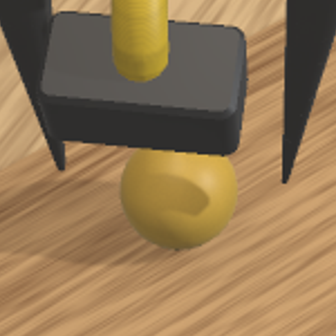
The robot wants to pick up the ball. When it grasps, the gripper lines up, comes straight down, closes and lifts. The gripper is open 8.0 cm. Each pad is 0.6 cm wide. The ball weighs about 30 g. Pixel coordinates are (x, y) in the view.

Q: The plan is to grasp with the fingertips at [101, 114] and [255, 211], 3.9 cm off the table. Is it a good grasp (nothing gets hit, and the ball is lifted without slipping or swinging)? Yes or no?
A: No
